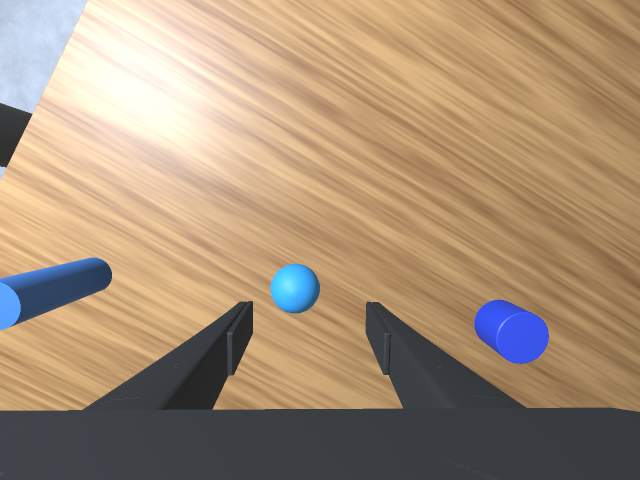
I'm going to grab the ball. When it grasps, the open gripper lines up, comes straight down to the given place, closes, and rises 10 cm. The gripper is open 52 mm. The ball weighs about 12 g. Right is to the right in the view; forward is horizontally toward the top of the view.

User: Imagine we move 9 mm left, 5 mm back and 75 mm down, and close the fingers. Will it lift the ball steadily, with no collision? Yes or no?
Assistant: Yes

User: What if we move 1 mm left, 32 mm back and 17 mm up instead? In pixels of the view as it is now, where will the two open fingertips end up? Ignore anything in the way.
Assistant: (246, 404) and (369, 403)

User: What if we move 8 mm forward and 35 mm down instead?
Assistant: (264, 282) and (355, 283)

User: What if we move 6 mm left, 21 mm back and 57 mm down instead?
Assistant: (261, 318) and (341, 318)

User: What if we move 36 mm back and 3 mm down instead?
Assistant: (255, 387) and (363, 386)

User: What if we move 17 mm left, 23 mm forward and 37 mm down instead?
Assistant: (233, 254) and (325, 255)

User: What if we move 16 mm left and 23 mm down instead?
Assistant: (231, 302) and (329, 303)

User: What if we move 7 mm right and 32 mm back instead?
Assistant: (270, 383) and (380, 383)

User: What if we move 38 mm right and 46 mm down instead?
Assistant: (329, 290) and (413, 290)
